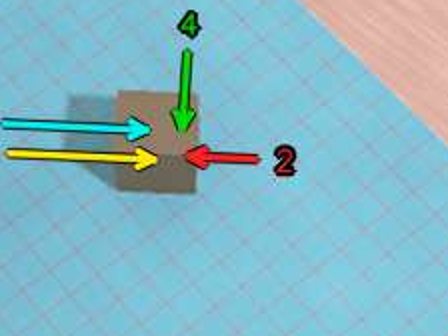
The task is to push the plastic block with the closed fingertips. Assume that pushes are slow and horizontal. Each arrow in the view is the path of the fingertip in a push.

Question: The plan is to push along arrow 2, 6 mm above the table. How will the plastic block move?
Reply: It slides along with almost no turn.
